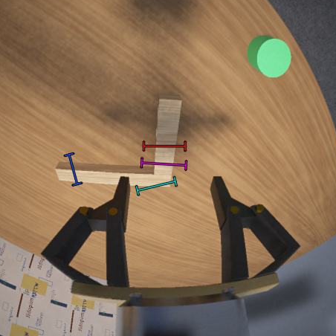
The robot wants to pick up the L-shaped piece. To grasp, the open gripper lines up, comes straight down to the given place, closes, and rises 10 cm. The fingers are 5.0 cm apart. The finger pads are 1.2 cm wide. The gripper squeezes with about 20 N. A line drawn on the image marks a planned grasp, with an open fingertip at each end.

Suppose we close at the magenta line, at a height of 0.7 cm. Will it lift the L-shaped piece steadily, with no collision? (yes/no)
yes
